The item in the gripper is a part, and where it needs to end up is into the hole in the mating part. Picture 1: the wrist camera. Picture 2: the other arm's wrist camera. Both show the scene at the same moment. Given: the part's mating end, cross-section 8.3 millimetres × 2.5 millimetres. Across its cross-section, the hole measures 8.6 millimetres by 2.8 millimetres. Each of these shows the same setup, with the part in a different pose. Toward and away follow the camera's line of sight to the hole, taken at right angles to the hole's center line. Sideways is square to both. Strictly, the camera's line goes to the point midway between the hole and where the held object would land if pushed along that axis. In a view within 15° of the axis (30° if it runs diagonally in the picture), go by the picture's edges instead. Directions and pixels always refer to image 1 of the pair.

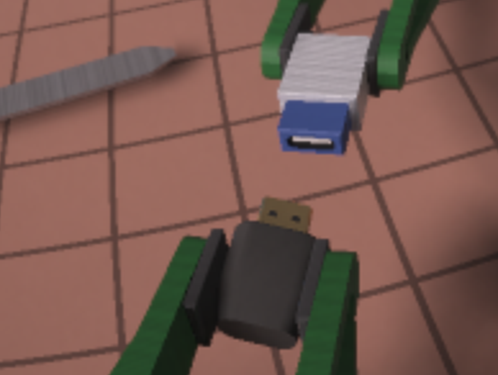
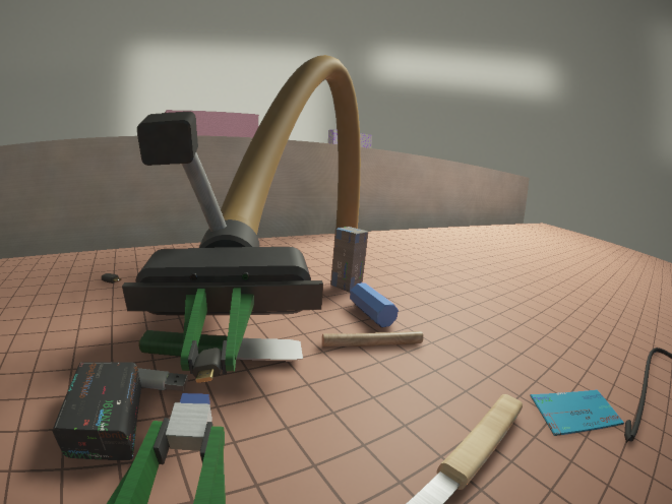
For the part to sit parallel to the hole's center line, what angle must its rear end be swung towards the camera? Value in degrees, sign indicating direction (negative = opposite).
5
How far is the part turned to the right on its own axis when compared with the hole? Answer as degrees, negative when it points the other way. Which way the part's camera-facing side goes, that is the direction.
13
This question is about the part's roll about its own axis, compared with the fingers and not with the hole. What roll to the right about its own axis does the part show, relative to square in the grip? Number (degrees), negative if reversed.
13
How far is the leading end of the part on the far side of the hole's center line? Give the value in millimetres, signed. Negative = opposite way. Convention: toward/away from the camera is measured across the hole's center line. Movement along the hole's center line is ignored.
1
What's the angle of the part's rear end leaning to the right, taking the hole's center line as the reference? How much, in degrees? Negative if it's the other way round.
1

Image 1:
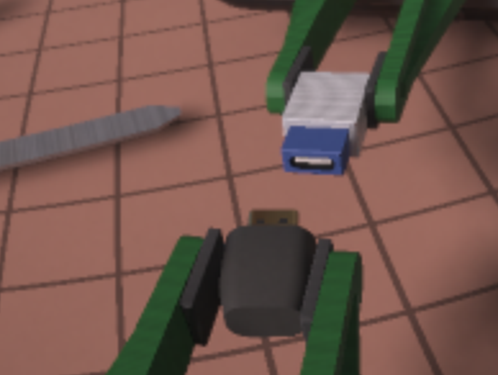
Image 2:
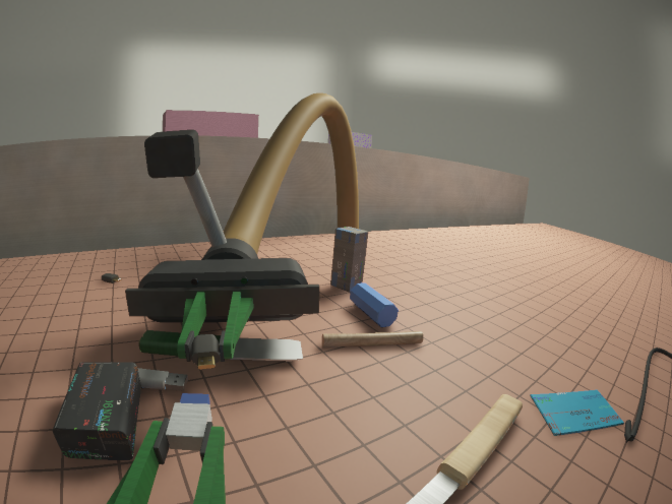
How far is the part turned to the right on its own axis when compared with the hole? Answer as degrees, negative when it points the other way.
1
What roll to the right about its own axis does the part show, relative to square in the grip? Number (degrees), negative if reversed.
0
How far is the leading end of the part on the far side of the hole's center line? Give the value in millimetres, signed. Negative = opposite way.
-2
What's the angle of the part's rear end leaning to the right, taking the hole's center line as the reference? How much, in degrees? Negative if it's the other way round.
9

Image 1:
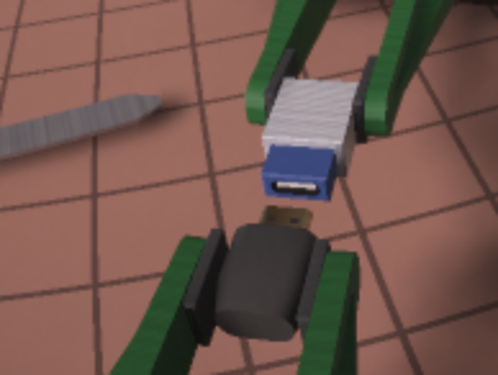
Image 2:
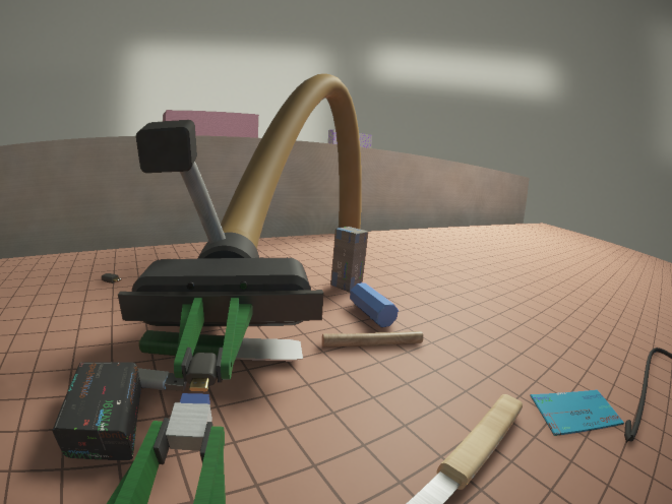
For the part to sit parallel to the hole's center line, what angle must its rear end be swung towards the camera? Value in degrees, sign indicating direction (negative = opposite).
0
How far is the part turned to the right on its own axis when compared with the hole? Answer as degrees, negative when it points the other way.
0
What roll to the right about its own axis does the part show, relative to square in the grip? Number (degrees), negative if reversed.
0
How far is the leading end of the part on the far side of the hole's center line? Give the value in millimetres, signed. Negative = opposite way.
0
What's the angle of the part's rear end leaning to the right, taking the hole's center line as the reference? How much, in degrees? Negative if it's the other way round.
0

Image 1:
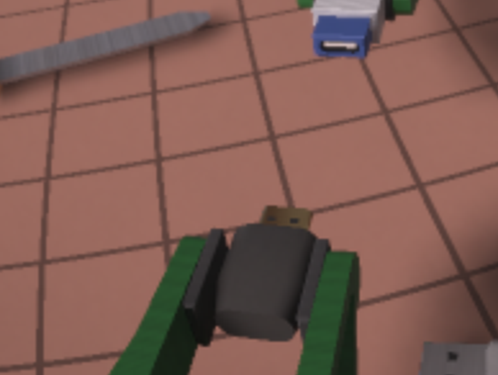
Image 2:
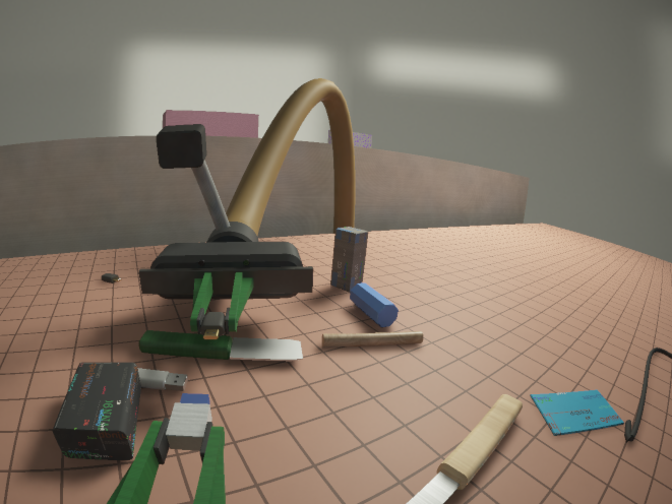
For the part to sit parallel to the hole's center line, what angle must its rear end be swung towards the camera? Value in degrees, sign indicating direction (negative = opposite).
0
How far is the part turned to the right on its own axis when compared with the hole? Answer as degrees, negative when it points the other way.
0
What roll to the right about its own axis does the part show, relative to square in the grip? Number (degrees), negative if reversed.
0
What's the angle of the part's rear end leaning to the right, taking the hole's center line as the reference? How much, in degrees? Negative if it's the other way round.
0
